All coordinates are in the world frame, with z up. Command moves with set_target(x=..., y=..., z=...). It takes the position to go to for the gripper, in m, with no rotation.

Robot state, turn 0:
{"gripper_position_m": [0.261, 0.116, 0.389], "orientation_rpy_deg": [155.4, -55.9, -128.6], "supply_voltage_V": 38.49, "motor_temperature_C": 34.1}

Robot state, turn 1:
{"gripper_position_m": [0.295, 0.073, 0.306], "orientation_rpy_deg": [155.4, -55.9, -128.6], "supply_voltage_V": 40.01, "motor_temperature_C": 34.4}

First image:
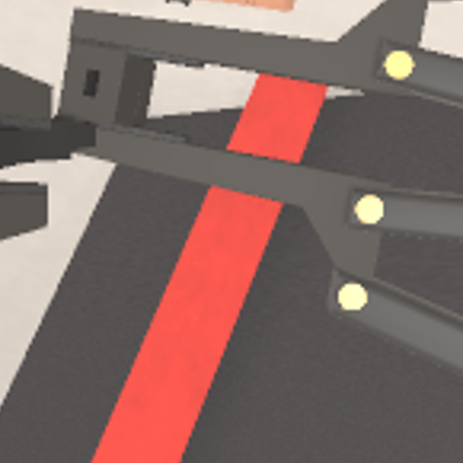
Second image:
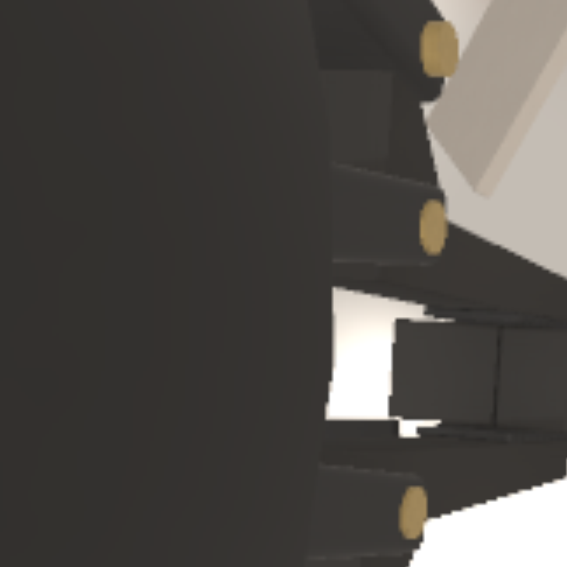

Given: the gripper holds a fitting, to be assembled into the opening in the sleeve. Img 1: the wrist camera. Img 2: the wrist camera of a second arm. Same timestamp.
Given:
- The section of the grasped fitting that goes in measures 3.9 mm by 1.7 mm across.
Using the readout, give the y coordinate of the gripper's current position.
0.073
